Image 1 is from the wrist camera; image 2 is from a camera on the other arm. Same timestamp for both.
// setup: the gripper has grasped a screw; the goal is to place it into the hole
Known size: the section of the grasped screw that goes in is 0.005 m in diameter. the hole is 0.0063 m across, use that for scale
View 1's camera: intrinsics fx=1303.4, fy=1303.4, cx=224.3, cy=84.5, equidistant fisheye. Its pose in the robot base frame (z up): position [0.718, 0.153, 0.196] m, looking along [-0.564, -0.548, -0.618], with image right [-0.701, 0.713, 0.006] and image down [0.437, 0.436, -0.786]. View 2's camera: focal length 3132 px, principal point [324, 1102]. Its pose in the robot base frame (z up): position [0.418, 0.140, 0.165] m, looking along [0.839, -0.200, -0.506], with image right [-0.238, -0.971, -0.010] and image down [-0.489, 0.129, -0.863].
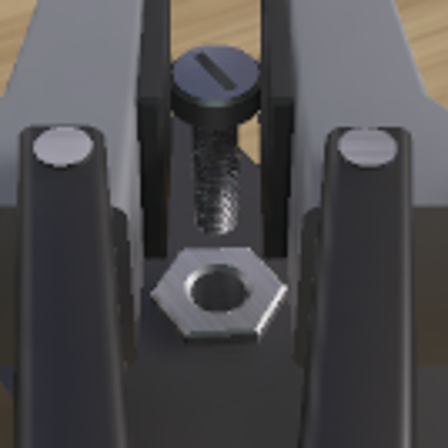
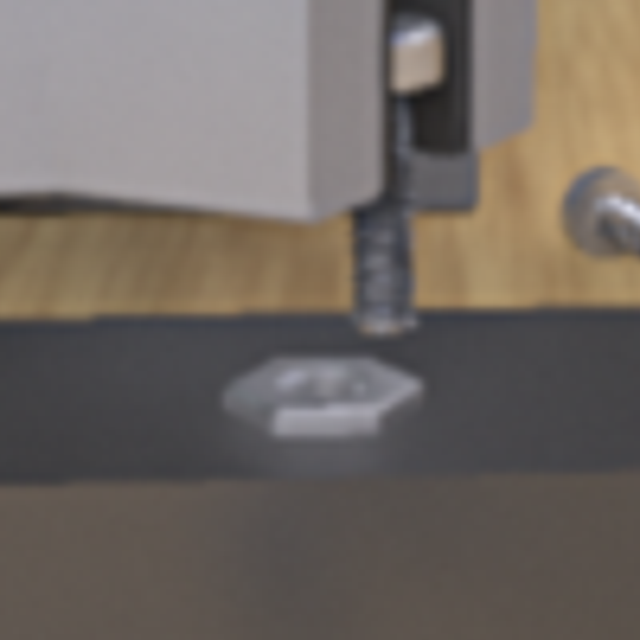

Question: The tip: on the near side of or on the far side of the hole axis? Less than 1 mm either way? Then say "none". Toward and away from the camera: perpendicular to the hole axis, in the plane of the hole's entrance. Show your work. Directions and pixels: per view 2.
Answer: View 2: tip at [384, 323], hole at [323, 382]
View 1: tip at [215, 220], hole at [218, 288]
Let g be the gap along the axis, d the offset away from view 2's camera, and s the offset to the right in view 2
s ≈ 4.7 mm
In view 2 it looks 4.3 mm out along the axis: 0.95 g + 0.3 d = 4.3
In view 1 it looks -0.3 mm across the axis (right is positive): -0.85 d - 0.52 s = -0.3
Solving: g = 5.3 mm, d = -2.5 mm
=> Near side

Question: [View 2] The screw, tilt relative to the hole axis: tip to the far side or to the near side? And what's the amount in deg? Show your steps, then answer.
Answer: If it were straight, the screw would be seen about 74° from end-on
It's seen about 75° from end-on
Its back end leans 75 - 74 = 1° to the far side, so its tip points to the near side
=> Near side, 1 degree

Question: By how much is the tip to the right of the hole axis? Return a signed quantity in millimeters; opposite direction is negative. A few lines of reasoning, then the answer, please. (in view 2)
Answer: Tip at [384, 323], hole at [323, 382]
Gap along the axis ≈ 5.3 mm
Pushed straight in, it lands at [385, 392]
Its miss has a component of 61.3 px right
Scale that way ≈ 13.06 px/mm
Offset = 61.3 / 13.06 = 4.7 mm
=> 4.7

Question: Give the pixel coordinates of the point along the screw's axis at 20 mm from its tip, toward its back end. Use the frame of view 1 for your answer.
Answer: [215, 82]

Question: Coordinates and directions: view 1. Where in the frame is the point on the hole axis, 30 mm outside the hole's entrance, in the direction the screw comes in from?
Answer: [219, 72]

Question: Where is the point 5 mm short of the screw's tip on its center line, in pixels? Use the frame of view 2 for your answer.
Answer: [382, 256]

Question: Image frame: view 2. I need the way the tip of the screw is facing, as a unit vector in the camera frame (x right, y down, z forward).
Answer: [0.05, 0.87, 0.48]

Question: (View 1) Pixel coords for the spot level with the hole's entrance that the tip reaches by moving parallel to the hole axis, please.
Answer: [215, 254]
